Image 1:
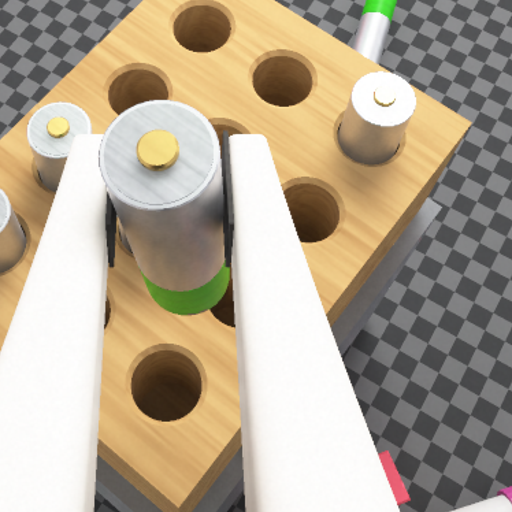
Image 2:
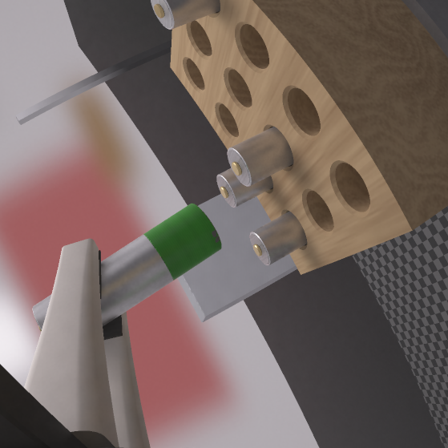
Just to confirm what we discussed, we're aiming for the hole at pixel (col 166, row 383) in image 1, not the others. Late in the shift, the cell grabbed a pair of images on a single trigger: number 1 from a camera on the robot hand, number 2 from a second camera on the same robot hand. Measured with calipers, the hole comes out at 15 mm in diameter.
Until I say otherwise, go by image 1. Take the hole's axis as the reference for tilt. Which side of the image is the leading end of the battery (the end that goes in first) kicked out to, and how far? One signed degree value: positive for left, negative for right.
-4°
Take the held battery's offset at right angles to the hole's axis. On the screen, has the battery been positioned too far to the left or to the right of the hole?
It has been positioned too far to the right.
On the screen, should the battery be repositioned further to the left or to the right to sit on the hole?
It should be repositioned further to the left.
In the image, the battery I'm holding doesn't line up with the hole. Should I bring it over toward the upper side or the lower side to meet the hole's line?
lower
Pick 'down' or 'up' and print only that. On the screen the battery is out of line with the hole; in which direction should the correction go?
down
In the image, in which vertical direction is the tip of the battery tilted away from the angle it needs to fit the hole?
Up
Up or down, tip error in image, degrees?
Up 3°
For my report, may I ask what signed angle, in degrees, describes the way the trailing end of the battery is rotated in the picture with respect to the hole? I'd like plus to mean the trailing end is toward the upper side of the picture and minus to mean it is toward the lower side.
-3°
